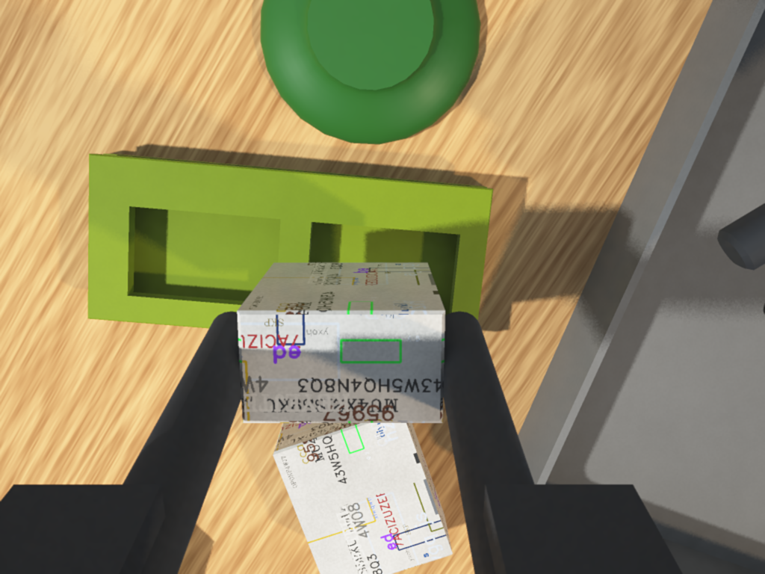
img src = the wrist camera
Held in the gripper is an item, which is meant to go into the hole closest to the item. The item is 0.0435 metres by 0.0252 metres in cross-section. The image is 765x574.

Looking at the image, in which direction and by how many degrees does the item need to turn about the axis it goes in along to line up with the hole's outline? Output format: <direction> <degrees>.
clockwise 5

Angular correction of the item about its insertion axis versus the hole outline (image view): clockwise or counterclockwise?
clockwise

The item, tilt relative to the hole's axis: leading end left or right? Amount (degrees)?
right, 1°

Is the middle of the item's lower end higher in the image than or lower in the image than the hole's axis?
lower

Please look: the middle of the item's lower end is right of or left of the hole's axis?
left

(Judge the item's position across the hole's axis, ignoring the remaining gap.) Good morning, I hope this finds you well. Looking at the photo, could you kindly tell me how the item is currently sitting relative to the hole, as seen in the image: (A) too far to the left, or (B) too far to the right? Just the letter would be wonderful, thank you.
A

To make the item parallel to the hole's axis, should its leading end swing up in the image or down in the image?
down

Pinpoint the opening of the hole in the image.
[382, 272]

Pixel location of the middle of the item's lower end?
[351, 305]

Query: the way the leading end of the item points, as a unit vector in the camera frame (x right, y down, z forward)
[0.00, -0.22, 0.98]

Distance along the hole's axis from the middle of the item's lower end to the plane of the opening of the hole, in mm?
Hard to tell from nearly end-on: probably 9 to 31 mm. A look from the side would settle it.

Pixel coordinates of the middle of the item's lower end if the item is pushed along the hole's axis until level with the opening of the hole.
[352, 291]

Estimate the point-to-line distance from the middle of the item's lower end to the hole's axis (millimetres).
11.1 mm

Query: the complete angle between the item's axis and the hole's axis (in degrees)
2°
